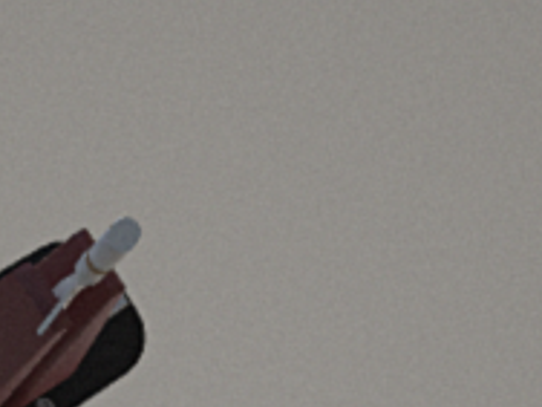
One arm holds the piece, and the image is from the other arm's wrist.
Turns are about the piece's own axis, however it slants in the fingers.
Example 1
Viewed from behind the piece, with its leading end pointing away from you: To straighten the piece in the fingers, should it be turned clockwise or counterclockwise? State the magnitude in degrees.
18 deg counterclockwise
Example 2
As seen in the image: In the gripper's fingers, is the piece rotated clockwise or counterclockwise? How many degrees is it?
18 deg counterclockwise
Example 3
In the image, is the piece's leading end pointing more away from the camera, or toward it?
toward
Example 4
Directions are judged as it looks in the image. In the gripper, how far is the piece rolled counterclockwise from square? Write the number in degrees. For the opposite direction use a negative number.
18
